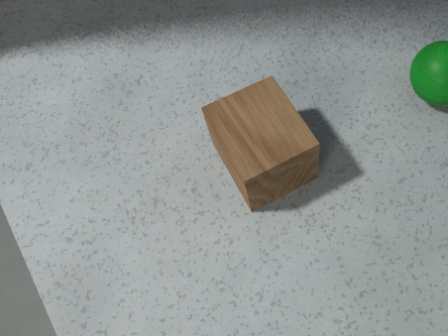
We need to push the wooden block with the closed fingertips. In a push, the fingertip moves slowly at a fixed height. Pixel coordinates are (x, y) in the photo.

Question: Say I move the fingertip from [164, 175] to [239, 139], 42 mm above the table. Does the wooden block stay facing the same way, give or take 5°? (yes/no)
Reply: yes
